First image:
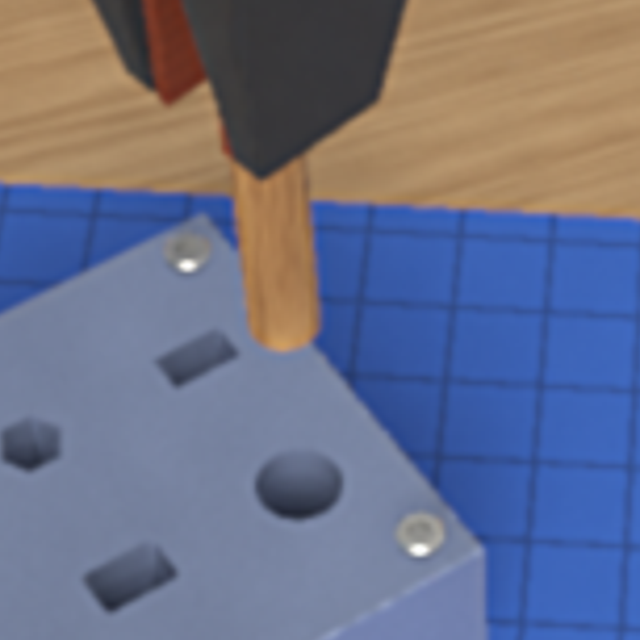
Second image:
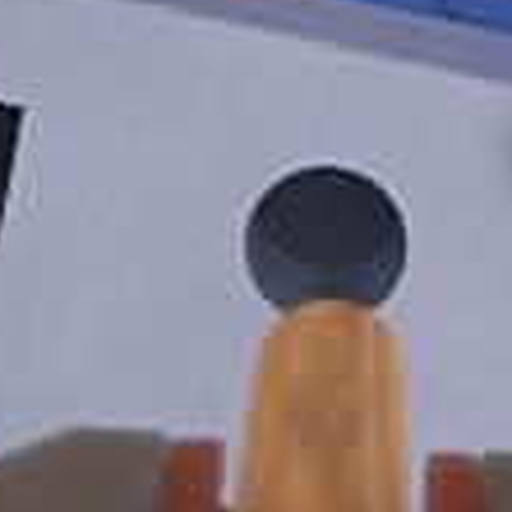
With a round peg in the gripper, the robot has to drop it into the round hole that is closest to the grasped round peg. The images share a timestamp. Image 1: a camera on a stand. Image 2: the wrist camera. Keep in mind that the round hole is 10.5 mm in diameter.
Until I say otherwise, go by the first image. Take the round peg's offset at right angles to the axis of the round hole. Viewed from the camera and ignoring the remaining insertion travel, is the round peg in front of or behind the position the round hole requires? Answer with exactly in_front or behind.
in_front
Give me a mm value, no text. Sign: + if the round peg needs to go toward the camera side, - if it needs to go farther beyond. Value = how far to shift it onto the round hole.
-0.8
